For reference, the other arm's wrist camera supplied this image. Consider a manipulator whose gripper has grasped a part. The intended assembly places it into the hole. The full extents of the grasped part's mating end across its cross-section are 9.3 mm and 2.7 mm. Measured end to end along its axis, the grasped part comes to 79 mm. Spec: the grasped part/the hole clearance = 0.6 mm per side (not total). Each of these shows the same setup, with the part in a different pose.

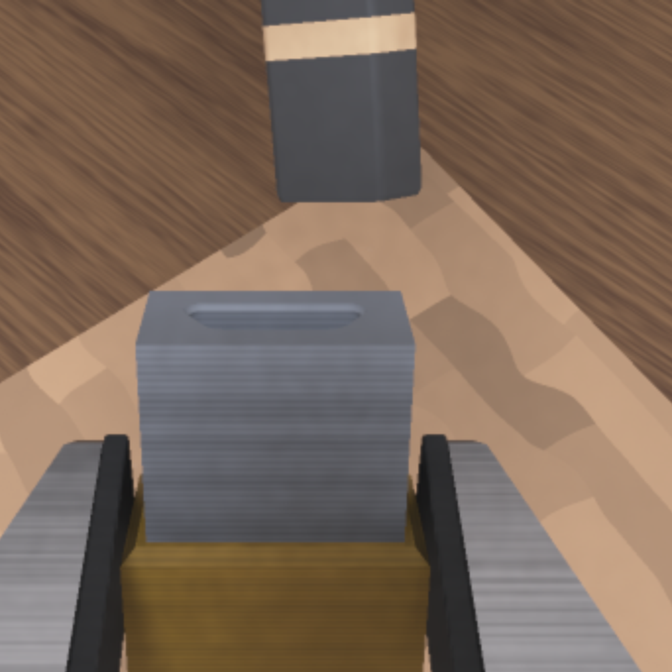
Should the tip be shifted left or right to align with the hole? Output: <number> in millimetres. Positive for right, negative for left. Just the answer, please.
-3.7
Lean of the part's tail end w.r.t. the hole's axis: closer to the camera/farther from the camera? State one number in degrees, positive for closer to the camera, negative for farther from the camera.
-7
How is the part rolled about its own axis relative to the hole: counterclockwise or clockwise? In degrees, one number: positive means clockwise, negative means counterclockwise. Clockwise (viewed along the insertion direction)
29
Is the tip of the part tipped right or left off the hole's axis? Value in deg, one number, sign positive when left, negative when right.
-5
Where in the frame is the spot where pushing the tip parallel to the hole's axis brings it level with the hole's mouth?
(336, 315)

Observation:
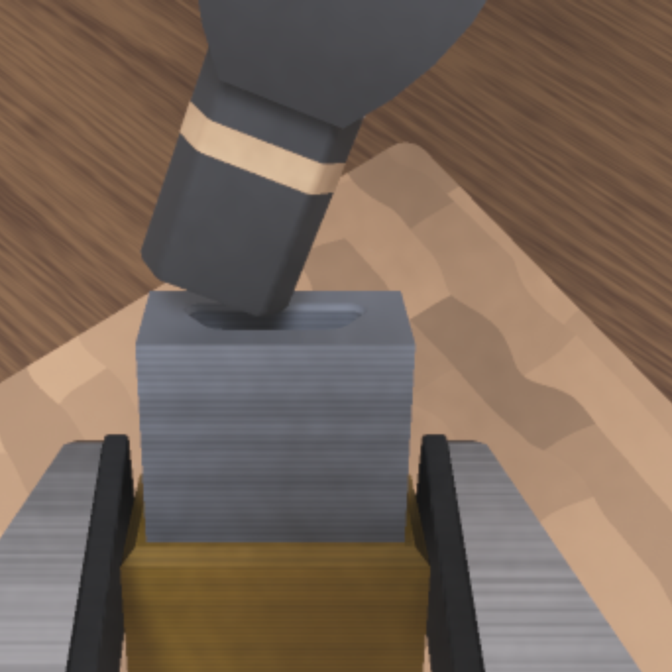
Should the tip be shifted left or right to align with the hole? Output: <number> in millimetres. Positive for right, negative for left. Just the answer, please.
3.8
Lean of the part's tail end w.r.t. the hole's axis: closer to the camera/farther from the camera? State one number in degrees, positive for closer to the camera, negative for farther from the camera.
2
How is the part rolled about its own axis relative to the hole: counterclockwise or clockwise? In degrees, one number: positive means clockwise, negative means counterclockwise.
2
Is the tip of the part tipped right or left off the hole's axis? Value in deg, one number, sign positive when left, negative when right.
20
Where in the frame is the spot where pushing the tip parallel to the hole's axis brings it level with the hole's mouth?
(211, 321)

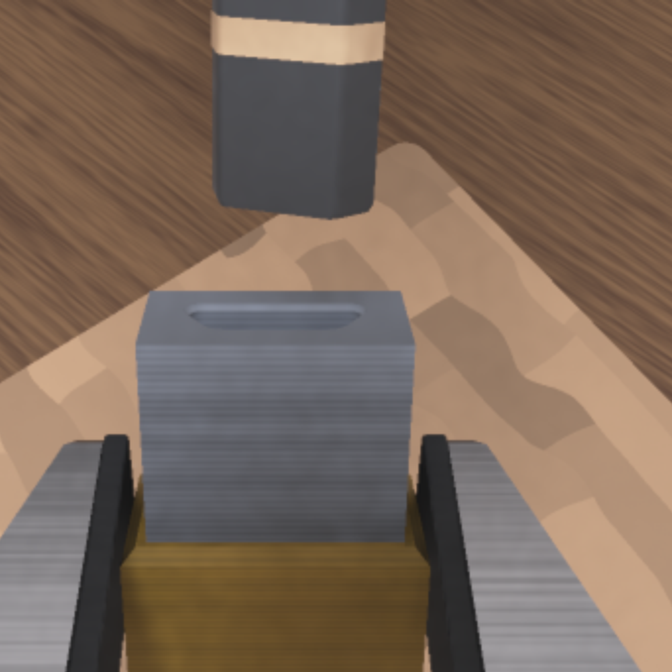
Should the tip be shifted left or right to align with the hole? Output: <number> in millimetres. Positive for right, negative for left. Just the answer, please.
-0.5
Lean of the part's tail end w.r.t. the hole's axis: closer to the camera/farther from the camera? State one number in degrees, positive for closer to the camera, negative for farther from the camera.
0
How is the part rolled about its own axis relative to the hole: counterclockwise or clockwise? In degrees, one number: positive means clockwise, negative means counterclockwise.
20
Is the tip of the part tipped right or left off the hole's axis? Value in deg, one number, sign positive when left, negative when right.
1
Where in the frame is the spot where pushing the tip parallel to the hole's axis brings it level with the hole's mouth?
(283, 344)
